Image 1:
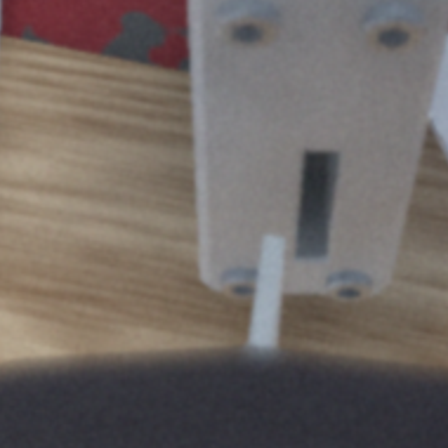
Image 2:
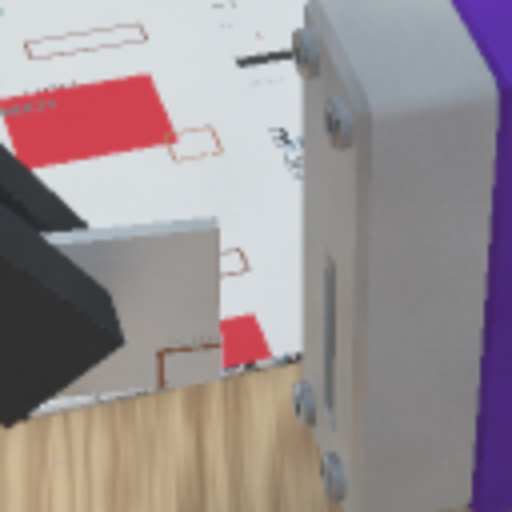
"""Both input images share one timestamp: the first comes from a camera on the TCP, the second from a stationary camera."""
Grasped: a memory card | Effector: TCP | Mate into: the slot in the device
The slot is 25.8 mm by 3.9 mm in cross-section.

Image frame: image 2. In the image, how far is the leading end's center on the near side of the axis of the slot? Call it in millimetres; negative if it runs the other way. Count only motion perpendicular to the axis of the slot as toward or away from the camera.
-0.2

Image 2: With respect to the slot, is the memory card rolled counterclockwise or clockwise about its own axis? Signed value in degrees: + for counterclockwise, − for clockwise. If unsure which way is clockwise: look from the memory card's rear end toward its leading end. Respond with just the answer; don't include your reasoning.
0.0

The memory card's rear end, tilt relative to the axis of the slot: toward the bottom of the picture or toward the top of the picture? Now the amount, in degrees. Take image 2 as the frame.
Up, 4.3°

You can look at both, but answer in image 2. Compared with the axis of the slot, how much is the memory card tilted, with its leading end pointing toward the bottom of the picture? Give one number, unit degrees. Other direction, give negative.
4.3

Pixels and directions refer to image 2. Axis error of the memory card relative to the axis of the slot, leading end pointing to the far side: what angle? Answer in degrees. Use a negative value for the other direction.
-4.2

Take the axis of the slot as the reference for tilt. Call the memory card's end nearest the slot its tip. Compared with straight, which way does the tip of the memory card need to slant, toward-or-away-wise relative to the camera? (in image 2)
Away from the camera
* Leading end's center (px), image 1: (271, 287)
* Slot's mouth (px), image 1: (316, 210)
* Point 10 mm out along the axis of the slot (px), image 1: (315, 290)
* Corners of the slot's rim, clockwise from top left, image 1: (304, 152), (341, 153), (326, 261), (294, 260)
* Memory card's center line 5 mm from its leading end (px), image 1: (266, 329)
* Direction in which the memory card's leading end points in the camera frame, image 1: [0.13, -0.93, 0.33]
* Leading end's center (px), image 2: (219, 300)
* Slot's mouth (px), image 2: (329, 340)
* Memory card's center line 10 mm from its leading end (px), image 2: (134, 309)
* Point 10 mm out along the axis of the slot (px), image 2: (247, 355)
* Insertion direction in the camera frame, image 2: [0.95, -0.16, 0.27]
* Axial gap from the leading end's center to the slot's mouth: 12.1 mm
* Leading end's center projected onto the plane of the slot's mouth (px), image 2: (318, 282)
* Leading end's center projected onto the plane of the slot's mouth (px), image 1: (273, 187)

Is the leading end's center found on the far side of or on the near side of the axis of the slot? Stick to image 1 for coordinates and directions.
Near side

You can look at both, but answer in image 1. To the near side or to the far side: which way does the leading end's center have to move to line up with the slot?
Far side

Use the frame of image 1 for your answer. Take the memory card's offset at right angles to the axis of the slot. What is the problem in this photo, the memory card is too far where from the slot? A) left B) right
A
